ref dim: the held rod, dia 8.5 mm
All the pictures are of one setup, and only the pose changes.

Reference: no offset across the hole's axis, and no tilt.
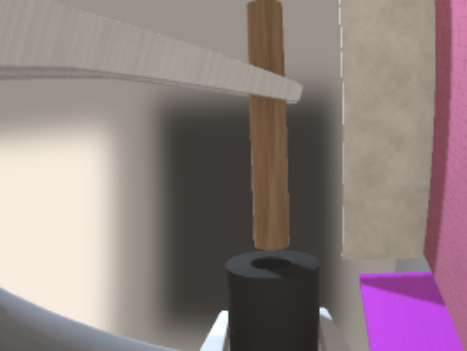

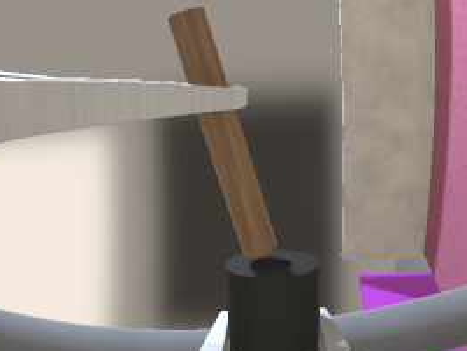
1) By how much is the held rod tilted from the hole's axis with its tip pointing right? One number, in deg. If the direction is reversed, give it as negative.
15
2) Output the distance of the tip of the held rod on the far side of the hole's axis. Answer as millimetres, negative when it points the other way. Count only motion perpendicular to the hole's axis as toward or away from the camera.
-0.5
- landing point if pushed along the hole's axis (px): x=260, y=263
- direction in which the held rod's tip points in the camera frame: [0.29, 0.92, 0.25]

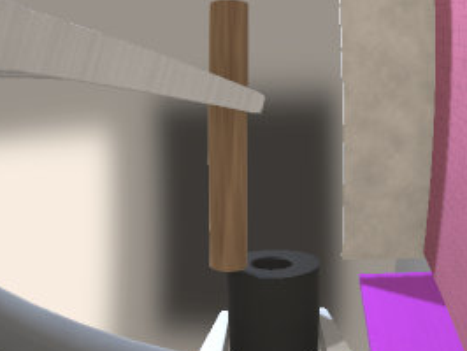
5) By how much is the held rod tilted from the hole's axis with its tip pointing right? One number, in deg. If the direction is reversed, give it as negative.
-2
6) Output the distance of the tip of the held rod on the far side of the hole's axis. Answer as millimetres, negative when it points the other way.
-7.8
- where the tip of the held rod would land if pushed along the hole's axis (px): x=229, y=274
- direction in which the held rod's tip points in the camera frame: [-0.01, 0.99, 0.16]

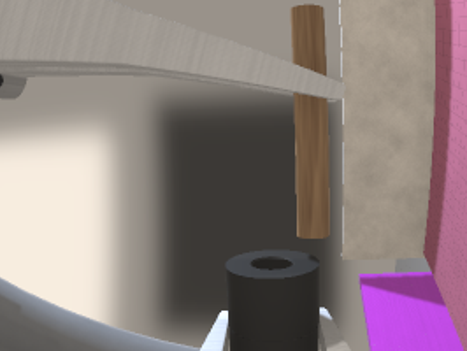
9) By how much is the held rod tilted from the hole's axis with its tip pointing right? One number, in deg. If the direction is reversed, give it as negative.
0
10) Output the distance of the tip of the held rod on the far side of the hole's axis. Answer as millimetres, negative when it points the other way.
7.4
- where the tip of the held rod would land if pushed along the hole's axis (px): x=313, y=253
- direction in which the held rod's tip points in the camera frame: [0.03, 0.99, 0.15]

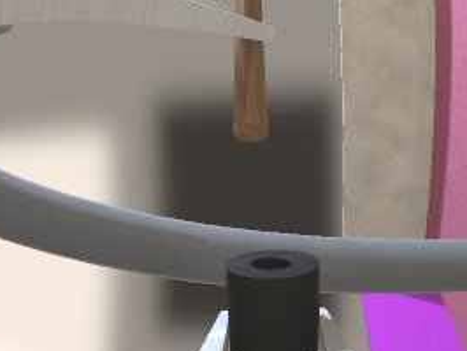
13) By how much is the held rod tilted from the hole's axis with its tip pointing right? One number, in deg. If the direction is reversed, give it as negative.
0
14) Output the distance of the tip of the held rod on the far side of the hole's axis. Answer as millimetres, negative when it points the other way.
6.9
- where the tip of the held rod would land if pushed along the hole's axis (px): x=255, y=255
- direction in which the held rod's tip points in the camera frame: [0.03, 0.90, -0.44]
